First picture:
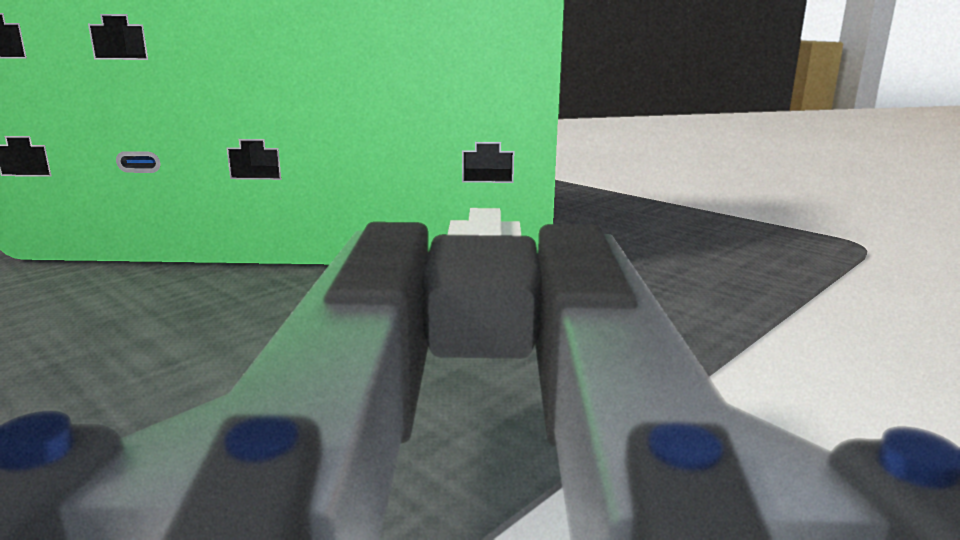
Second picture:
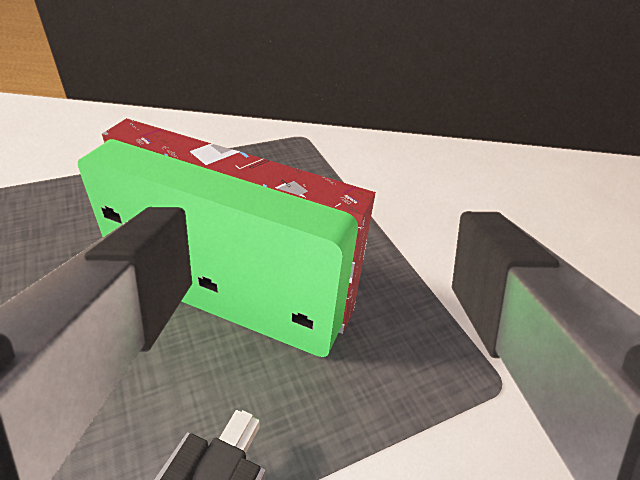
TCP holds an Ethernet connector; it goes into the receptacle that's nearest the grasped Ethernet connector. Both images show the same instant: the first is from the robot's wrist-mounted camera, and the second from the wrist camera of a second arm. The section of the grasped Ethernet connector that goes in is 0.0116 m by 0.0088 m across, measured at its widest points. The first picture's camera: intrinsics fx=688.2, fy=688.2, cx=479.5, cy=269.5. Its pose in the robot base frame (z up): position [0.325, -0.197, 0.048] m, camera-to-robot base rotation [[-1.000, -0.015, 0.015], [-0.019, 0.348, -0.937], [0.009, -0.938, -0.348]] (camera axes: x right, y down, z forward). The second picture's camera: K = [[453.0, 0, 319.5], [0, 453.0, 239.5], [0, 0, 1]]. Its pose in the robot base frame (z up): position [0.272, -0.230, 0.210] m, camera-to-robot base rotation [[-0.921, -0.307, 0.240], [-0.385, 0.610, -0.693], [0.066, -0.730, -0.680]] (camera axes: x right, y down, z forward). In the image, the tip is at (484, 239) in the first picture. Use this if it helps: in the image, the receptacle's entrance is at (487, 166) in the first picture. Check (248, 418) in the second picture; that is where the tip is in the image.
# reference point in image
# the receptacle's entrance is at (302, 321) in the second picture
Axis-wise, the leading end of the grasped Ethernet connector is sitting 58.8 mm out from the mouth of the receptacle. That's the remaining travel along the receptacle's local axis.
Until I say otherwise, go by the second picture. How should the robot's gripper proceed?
It's lined up and straight, so slide it straight in.
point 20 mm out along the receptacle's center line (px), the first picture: (487, 185)
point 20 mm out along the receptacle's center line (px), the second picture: (286, 350)
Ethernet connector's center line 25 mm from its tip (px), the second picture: (217, 471)
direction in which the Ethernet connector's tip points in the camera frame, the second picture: [0.39, -0.61, 0.69]
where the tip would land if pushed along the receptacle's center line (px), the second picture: (302, 321)
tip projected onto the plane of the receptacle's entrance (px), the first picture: (487, 167)

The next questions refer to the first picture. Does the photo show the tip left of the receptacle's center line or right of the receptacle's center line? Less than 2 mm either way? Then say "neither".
neither

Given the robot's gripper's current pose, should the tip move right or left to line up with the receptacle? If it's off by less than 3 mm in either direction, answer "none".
none
